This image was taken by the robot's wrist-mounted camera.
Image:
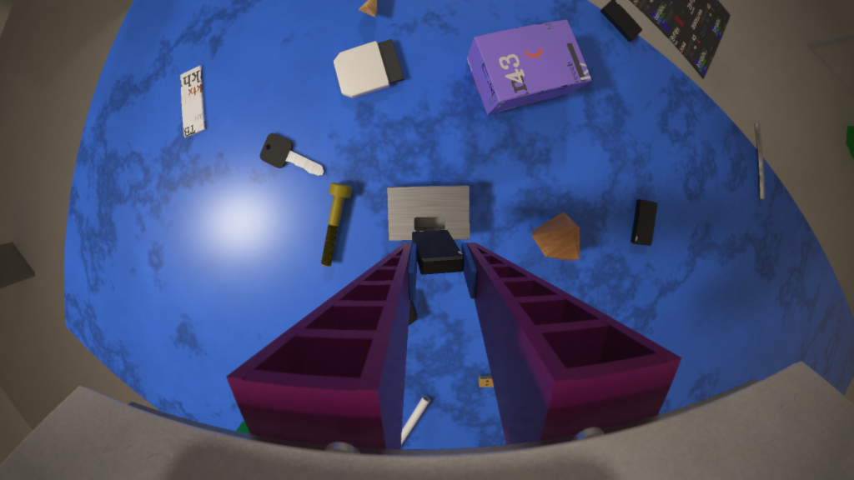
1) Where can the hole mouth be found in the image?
(429, 223)
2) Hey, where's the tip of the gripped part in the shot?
(429, 236)
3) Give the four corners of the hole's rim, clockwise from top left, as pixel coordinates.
(413, 217), (445, 216), (445, 230), (414, 231)
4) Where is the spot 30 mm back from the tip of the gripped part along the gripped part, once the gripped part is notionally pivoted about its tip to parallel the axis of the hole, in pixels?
(430, 248)
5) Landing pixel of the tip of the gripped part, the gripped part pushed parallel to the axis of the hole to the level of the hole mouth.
(429, 225)
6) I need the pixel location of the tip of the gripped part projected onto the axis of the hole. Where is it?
(430, 235)
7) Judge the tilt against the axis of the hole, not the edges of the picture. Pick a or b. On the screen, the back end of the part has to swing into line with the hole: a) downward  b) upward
b
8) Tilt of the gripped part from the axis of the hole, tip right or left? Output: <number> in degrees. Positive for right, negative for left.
-8
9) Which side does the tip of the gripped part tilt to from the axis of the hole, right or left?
Left
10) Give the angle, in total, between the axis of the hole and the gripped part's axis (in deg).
13°
